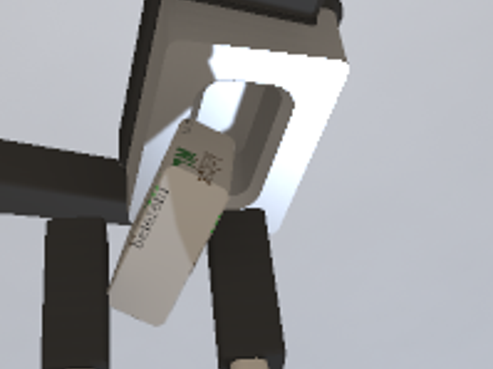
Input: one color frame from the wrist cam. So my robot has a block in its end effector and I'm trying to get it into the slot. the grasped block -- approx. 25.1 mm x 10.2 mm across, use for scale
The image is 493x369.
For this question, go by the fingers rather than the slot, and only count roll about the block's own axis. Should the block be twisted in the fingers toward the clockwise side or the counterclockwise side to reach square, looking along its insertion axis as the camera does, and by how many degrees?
the counterclockwise side, 26.8 degrees
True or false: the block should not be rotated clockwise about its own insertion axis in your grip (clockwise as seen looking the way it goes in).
True
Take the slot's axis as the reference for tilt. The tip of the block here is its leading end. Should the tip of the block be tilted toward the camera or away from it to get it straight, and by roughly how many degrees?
Toward the camera, 29.0°
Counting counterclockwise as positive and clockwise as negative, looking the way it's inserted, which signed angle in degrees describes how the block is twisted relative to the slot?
-12.8°
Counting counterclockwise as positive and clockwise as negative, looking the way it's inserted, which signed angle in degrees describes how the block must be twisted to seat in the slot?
12.8°
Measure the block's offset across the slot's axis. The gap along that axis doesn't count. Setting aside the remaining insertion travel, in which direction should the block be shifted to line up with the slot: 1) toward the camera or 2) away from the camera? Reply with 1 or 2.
2
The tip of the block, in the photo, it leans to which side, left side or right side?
right
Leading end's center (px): (180, 190)
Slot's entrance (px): (229, 150)
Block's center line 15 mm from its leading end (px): (172, 222)
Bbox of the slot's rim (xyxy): [177, 85, 288, 204]
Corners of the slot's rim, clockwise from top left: (209, 85), (288, 95), (246, 204), (177, 198)
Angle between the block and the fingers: 29.5 degrees
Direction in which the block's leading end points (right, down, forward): [0.07, -0.45, 0.89]
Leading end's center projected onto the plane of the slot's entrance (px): (176, 144)
